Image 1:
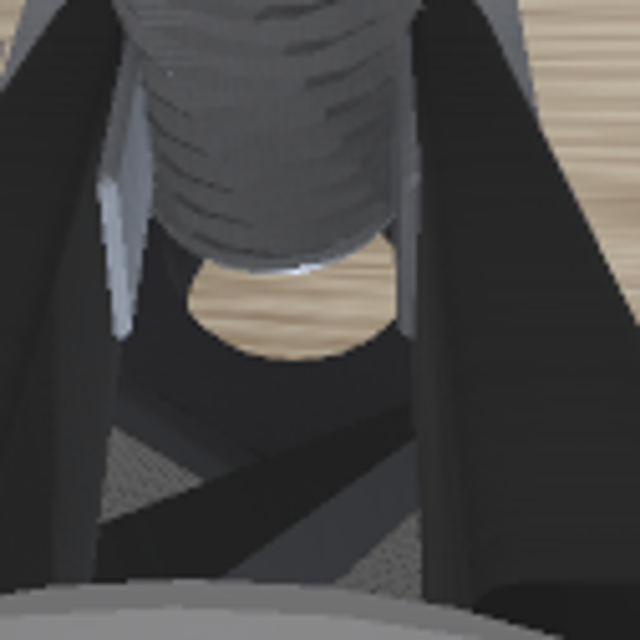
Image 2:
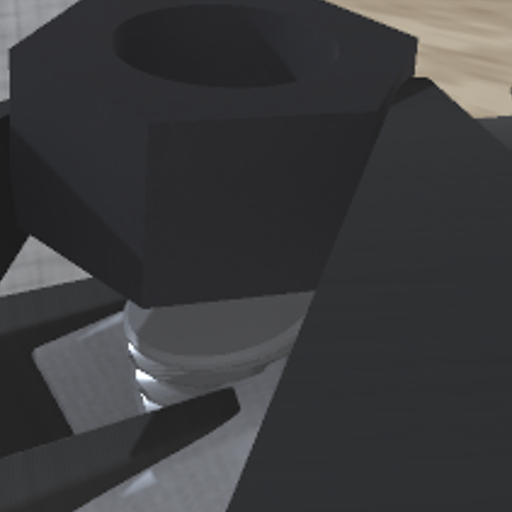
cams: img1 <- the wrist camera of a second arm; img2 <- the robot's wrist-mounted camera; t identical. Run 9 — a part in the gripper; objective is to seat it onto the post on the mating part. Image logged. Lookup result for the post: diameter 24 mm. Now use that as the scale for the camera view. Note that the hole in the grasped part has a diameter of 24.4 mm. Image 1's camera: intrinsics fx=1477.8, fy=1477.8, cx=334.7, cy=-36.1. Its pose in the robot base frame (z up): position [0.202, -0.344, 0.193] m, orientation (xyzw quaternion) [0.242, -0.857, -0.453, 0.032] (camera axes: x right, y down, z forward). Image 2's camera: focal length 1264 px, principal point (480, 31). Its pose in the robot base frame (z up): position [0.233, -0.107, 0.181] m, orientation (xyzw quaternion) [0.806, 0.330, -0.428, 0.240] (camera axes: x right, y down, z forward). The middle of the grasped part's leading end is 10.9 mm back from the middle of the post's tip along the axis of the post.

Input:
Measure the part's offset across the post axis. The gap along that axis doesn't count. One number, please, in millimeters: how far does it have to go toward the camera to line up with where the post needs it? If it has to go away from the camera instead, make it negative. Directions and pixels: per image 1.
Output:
+1 mm

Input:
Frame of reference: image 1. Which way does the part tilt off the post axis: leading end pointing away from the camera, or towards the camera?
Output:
towards

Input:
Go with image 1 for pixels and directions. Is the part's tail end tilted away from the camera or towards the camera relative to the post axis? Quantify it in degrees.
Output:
11 degrees away

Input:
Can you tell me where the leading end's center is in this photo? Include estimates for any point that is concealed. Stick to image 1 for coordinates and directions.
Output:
(296, 231)

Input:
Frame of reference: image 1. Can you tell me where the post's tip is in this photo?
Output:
(277, 167)

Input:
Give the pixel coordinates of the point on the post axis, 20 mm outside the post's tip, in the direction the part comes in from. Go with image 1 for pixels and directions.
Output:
(282, 297)

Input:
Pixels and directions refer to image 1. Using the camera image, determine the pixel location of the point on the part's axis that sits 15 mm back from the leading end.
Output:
(301, 295)

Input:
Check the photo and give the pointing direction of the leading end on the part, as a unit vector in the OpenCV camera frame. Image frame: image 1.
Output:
[-0.01, -0.58, -0.82]

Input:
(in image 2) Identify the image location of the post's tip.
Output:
(223, 295)

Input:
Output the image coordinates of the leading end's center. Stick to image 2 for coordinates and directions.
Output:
(217, 208)

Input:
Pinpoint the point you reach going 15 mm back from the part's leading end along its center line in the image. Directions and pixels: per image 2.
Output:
(224, 88)

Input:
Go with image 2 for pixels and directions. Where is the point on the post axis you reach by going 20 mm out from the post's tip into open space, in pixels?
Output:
(198, 147)

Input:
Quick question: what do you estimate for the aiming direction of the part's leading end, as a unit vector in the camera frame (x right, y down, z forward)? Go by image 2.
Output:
[-0.12, 0.93, 0.34]

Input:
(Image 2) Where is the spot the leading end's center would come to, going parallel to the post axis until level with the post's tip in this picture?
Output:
(230, 286)

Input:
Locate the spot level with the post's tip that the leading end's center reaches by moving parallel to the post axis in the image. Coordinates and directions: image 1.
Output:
(294, 156)

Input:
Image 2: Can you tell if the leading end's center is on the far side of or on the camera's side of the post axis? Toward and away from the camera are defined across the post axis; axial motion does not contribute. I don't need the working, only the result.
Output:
far side
